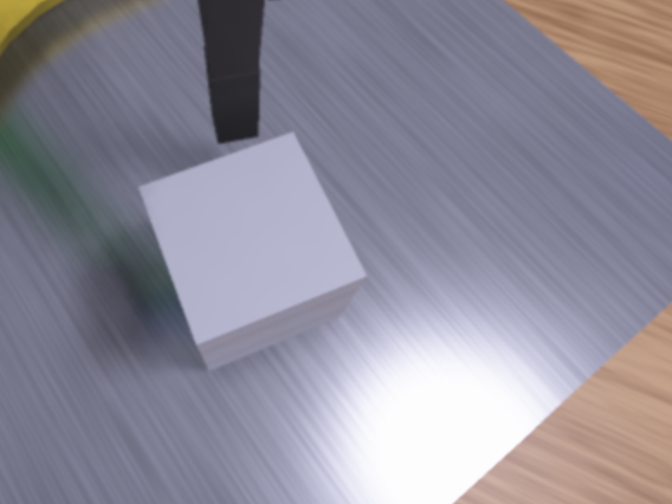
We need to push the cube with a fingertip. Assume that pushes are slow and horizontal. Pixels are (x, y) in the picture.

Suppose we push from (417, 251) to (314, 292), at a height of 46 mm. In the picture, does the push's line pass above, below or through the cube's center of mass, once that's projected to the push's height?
Below it

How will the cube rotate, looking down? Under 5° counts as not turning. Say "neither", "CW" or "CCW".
CW
